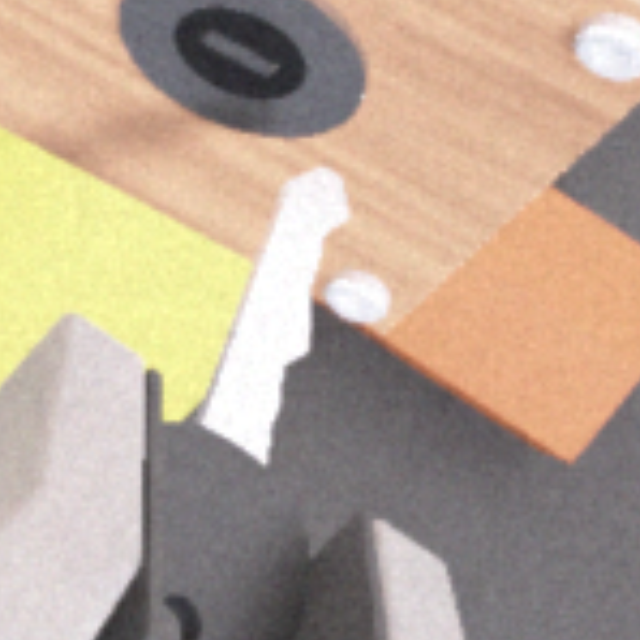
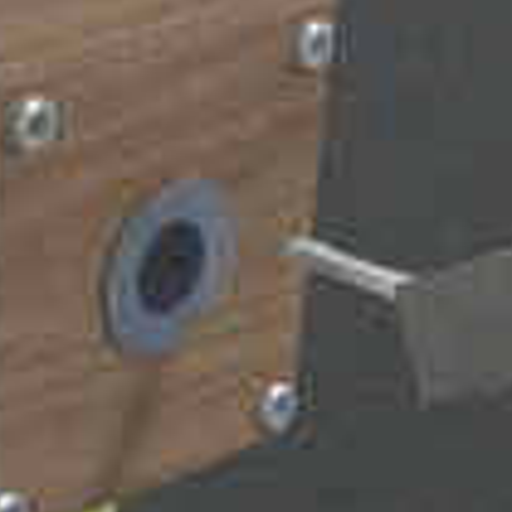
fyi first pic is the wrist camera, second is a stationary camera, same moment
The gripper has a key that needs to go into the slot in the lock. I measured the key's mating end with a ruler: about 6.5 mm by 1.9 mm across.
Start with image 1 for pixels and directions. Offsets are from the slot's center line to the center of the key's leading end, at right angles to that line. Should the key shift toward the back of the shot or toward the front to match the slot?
Toward the back
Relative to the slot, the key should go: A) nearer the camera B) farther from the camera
B
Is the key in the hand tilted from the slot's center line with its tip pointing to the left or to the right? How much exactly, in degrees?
0°
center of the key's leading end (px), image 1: (326, 176)
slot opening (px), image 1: (239, 53)
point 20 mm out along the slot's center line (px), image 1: (168, 231)
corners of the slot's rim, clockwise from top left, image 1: (210, 29), (278, 66), (268, 77), (201, 41)
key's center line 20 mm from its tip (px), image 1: (258, 371)
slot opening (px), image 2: (171, 267)
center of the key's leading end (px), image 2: (290, 245)
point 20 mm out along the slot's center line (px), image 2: (299, 317)
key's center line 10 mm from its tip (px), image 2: (354, 269)
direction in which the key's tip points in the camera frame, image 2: [-0.88, -0.32, 0.36]
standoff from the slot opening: 9.9 mm
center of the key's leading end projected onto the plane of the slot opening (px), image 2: (228, 221)
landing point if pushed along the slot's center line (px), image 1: (357, 88)
